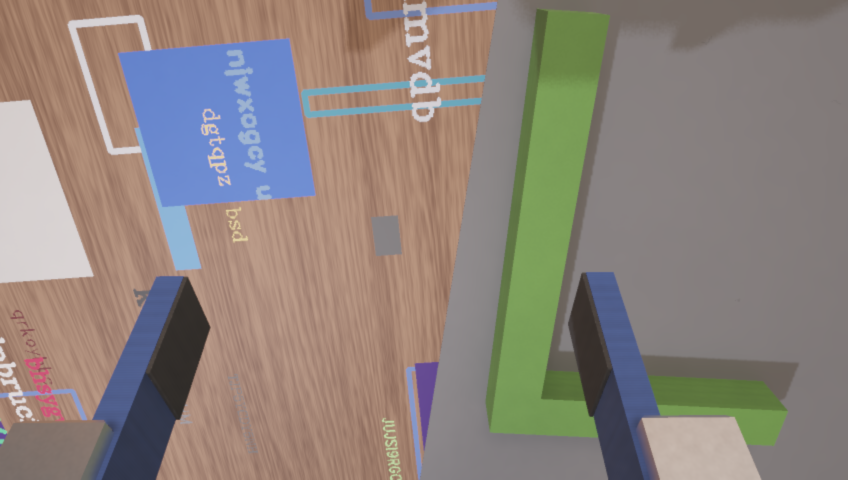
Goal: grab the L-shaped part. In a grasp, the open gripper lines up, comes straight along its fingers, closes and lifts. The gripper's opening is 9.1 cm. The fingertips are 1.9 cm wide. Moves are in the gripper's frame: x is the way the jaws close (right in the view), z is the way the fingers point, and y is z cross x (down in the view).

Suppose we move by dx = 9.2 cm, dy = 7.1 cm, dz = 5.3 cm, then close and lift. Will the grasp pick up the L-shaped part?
No

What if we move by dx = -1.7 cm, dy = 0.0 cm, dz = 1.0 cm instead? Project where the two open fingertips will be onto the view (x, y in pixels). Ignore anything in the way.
[145, 274] and [501, 270]

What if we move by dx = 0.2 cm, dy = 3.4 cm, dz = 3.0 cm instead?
[261, 298] and [543, 295]

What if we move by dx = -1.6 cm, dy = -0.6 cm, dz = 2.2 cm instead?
[154, 224] and [500, 221]

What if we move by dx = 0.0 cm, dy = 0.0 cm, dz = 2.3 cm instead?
[224, 236] and [557, 232]

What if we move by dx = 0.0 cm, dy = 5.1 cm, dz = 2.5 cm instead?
[263, 340] and [533, 338]

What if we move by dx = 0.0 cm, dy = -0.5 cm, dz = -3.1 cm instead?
[148, 407] and [609, 403]

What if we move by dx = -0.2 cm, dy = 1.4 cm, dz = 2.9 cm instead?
[233, 257] and [539, 254]

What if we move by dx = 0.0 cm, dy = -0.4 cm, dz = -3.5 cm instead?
[145, 429] and [611, 425]
